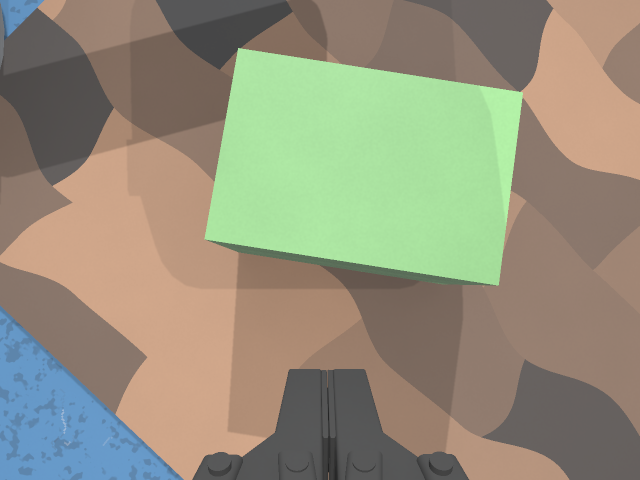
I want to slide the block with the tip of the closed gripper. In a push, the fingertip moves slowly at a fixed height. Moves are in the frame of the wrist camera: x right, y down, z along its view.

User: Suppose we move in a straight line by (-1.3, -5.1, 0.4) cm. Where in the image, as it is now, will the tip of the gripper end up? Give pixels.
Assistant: (277, 200)

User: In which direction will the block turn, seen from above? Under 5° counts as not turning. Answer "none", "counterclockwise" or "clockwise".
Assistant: clockwise

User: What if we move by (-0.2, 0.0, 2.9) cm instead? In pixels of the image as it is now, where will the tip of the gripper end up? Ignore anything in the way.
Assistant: (317, 366)

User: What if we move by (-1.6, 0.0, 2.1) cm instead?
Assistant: (272, 373)

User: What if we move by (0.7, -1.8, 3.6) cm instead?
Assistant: (345, 308)

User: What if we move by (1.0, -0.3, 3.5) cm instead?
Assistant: (356, 353)

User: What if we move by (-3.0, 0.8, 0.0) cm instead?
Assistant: (212, 426)

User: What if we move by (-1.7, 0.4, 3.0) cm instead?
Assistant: (271, 376)
